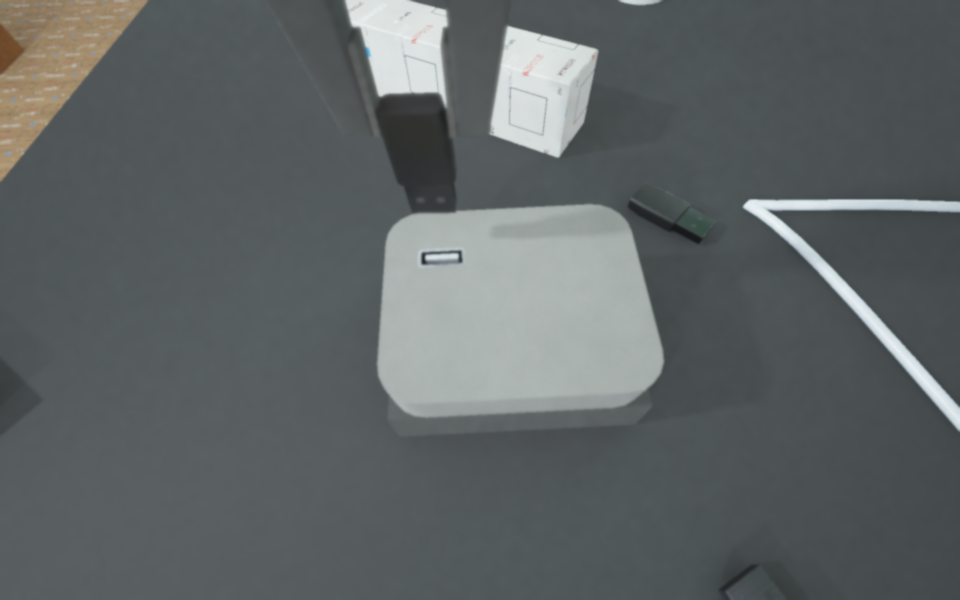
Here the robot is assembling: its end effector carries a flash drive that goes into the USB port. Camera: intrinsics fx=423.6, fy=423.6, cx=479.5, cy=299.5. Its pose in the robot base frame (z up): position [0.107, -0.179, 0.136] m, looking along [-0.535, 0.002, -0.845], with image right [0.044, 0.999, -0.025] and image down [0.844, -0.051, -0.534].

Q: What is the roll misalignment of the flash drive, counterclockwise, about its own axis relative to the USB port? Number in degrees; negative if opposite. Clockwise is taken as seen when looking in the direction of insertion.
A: -5

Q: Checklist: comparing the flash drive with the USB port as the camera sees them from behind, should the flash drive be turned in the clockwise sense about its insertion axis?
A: No

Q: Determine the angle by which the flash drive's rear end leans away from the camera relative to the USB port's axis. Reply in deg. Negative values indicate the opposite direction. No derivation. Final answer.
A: -1

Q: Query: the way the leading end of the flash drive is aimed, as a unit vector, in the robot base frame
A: [-0.10, 0.03, -0.99]

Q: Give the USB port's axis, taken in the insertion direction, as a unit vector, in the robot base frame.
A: [-0.08, 0.00, -1.00]

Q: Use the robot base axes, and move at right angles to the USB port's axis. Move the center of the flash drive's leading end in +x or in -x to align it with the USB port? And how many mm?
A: +x, 6 mm

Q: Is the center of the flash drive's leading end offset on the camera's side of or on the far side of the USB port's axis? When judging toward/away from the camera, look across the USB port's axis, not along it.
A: Far side

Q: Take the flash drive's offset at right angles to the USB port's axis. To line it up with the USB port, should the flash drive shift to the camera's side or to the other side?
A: the camera's side

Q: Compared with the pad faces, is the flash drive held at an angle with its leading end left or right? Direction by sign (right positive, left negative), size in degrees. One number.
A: +2

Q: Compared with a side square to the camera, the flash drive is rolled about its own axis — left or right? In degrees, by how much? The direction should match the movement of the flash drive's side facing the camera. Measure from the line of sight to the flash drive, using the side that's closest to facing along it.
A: Left, 15 degrees

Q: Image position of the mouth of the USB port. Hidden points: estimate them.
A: [441, 257]

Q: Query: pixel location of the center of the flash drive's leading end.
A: [434, 207]

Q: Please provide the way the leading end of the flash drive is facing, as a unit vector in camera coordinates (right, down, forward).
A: [0.06, 0.44, 0.89]

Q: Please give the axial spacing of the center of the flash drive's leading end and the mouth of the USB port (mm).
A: 15 mm

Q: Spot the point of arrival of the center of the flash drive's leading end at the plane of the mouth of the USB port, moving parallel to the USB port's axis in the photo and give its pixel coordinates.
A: [440, 240]

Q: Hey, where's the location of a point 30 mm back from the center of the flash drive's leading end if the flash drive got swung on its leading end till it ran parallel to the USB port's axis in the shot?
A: [417, 112]
